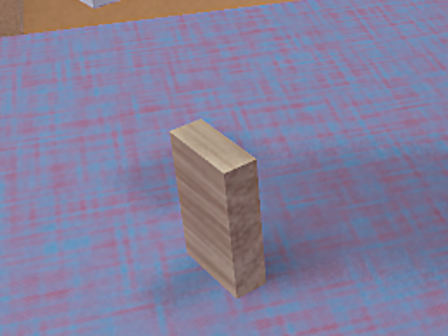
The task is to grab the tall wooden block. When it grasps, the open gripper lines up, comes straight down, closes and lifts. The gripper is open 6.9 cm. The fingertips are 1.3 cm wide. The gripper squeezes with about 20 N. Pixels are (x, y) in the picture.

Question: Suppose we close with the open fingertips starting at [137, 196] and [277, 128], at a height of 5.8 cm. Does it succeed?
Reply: Yes.
